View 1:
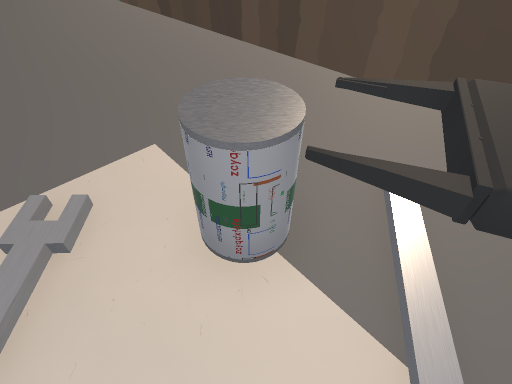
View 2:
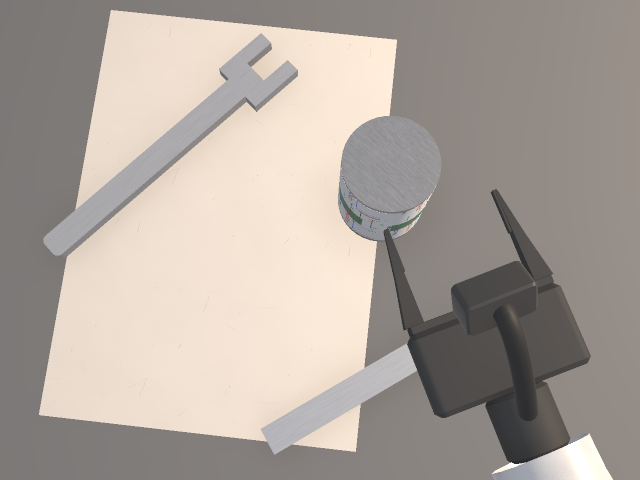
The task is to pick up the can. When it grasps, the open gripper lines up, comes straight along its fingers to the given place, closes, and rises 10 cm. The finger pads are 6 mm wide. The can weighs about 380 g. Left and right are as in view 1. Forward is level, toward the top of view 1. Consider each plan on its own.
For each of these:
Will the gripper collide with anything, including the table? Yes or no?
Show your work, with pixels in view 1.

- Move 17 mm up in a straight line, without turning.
Path of the gripper's tip: (323, 111) to (328, 84)
Height above the table: 104 mm to 121 mm
Nothing is in the way.
Answer: No

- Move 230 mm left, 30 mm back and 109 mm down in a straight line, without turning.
Path of the gripper's tip: (323, 111) to (13, 252)
Height above the table: 104 mm to -5 mm
After 61 mm, a finger hits the can at (266, 119).
Answer: Yes

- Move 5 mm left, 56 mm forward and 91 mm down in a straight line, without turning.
Path of the gripper's tip: (323, 111) to (292, 166)
Height above the table: 104 mm to 13 mm
After 33 mm, a finger hits the can at (294, 172).
Answer: Yes
